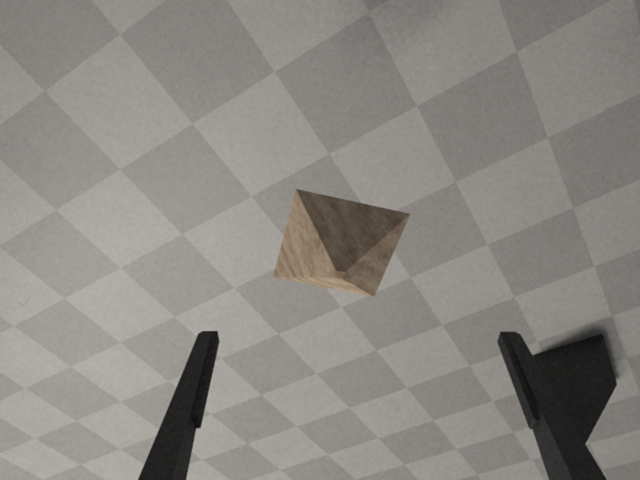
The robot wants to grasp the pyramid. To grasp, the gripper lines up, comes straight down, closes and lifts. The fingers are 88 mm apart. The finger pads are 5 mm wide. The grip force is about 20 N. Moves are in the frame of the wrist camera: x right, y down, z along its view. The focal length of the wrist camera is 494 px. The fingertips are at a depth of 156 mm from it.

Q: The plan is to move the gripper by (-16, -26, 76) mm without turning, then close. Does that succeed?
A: No.

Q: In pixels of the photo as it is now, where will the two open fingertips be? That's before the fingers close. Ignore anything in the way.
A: (217, 248) and (405, 248)

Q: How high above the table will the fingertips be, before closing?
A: 8 mm

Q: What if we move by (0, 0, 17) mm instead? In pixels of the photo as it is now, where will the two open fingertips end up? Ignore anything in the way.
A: (229, 325) and (480, 326)

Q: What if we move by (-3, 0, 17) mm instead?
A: (221, 326) and (473, 326)
